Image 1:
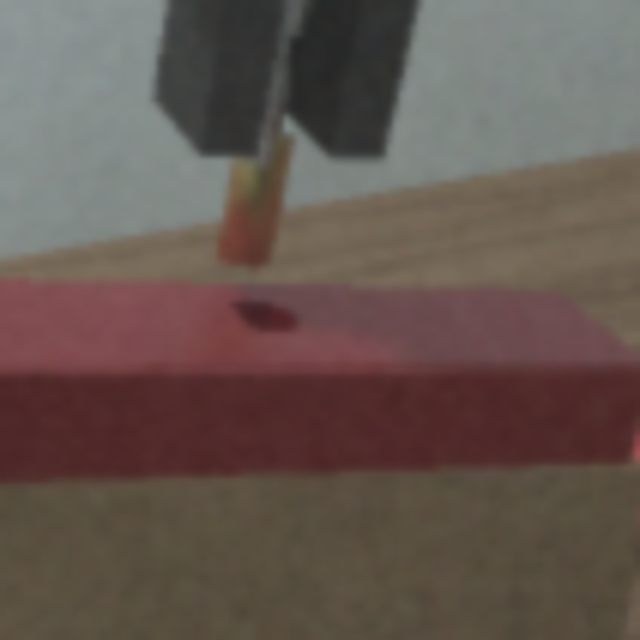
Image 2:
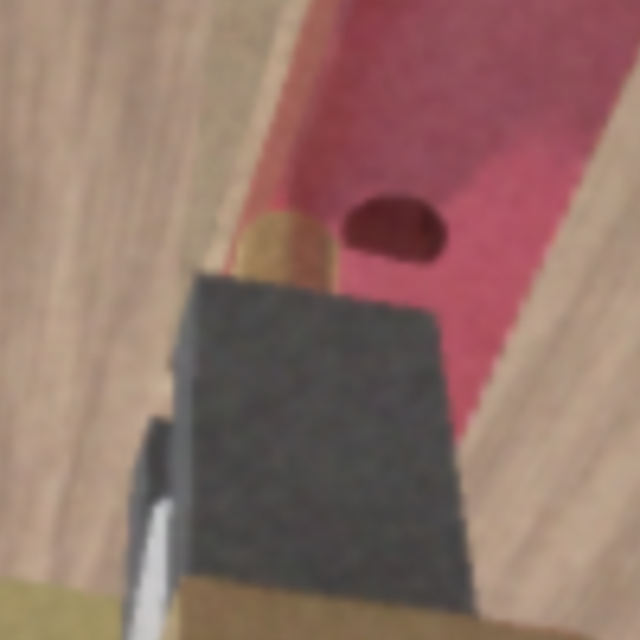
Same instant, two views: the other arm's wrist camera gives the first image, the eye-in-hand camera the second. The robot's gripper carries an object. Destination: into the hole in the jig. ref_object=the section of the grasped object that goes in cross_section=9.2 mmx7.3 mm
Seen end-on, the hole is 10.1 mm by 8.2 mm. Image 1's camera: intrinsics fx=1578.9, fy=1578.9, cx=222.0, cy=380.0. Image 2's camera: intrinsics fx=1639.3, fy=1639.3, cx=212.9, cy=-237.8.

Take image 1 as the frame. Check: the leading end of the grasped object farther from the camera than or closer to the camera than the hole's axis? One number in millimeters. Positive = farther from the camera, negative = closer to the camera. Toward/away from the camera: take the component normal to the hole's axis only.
8.9
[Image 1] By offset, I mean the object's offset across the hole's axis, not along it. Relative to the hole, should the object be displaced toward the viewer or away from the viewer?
Toward the viewer
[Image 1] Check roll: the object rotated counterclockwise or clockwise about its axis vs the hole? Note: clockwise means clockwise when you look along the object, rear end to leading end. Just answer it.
Clockwise
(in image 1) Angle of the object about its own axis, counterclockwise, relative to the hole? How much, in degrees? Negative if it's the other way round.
-30
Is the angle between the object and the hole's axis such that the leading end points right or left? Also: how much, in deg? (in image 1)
0°
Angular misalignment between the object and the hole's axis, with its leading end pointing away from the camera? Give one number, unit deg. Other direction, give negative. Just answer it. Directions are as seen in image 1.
-4
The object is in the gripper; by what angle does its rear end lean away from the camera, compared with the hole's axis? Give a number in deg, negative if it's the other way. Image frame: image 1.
4
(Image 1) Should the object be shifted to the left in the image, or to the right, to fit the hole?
It should be shifted to the right.
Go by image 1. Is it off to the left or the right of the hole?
left
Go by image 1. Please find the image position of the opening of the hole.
(262,316)
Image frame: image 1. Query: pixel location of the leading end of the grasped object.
(238,256)
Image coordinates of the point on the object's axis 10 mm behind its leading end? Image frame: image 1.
(251,184)
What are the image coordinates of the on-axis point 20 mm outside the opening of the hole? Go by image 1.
(290,170)
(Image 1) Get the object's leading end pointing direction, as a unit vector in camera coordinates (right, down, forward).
[-0.16, 0.92, 0.35]
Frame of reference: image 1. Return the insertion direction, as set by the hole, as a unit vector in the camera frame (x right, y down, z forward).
[-0.17, 0.89, 0.42]
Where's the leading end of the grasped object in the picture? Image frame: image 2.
(289,247)
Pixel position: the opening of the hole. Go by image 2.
(394,234)
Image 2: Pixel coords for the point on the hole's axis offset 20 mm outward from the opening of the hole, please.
(402,410)
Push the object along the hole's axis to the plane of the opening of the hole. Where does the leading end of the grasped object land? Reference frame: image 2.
(290,214)
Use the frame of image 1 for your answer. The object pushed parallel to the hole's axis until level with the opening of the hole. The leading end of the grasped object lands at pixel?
(233,285)
